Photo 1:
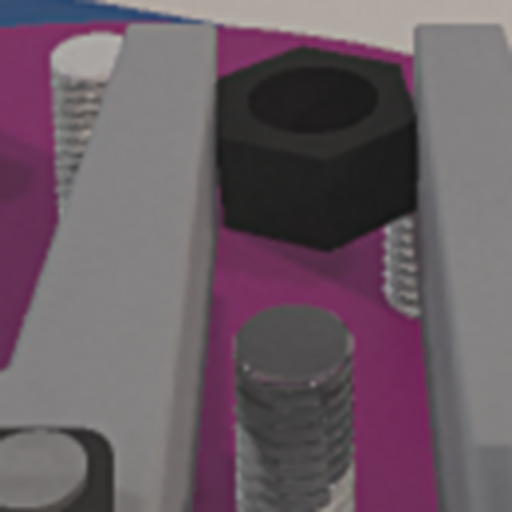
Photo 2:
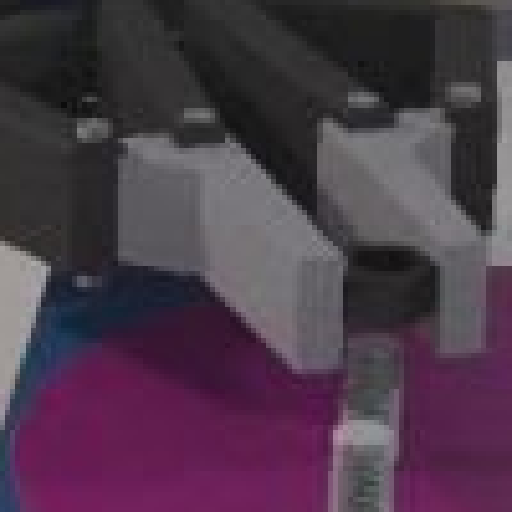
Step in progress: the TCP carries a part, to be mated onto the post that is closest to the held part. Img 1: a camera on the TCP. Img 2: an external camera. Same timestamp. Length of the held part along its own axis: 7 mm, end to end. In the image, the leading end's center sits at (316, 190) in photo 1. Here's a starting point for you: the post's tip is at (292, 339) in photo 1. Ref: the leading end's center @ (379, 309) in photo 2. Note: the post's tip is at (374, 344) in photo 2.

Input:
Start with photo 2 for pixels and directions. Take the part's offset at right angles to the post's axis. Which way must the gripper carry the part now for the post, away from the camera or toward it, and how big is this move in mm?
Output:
Away from the camera, 5.8 mm.
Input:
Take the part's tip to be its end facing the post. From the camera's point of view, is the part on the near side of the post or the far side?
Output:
The near side.
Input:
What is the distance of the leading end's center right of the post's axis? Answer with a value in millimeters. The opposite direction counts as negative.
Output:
0.5
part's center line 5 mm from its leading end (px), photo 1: (313, 123)
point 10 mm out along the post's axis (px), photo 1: (290, 202)
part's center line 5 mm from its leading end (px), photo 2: (382, 273)
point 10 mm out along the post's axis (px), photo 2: (377, 273)
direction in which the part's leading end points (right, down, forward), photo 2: [-0.04, 0.90, 0.43]
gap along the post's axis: 7.2 mm
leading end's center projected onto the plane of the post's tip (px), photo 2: (377, 361)
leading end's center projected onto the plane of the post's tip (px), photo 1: (317, 285)
